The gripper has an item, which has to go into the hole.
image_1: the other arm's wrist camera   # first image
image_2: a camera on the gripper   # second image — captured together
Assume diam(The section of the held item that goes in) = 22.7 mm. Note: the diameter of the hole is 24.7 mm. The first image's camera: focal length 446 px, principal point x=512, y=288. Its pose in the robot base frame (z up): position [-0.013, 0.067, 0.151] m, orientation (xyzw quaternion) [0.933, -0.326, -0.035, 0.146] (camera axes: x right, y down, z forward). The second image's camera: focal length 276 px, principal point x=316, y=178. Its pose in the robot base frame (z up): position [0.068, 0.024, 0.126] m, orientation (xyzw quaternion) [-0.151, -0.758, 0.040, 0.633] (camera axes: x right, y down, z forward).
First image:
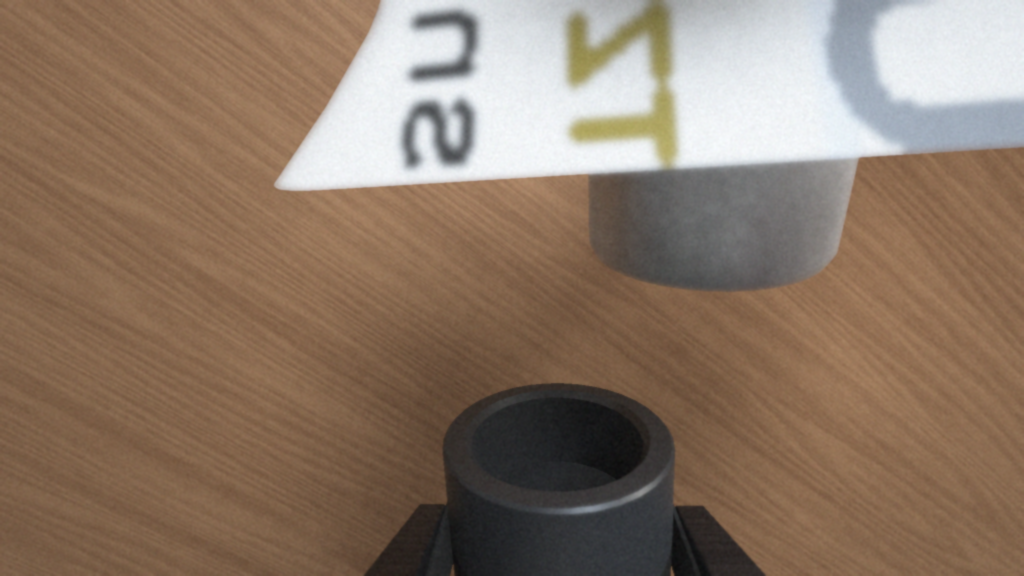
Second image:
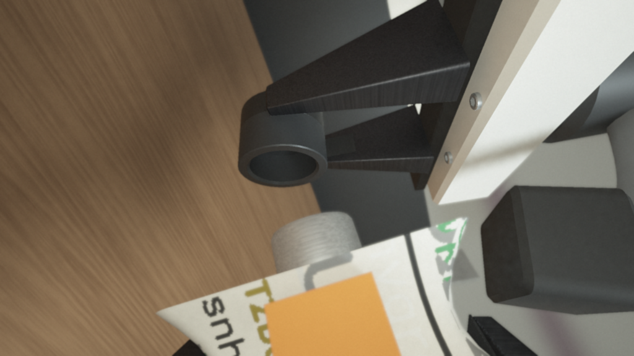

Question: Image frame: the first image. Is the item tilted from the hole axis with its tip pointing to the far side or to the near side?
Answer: Far side

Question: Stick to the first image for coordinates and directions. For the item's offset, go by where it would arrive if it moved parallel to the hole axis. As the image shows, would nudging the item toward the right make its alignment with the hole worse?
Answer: Yes

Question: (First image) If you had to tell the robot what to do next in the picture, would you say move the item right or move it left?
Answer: I'd say move it left.

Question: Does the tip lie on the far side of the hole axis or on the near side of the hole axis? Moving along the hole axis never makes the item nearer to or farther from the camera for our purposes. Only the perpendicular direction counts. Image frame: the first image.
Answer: Near side

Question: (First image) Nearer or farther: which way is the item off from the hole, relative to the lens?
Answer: Nearer
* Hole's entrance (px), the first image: x=555, y=430
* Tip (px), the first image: x=701, y=246
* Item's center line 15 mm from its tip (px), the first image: x=715, y=87
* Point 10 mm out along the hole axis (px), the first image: x=553, y=367
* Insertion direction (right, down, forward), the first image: [0.05, 0.97, 0.22]
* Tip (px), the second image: x=311, y=228
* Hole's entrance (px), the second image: x=283, y=169
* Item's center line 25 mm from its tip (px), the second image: x=339, y=329
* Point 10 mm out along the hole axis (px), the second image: x=284, y=194
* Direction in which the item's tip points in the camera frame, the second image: [-0.27, -0.86, 0.44]
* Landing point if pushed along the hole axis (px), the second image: x=305, y=141
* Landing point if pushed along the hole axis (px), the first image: x=690, y=485
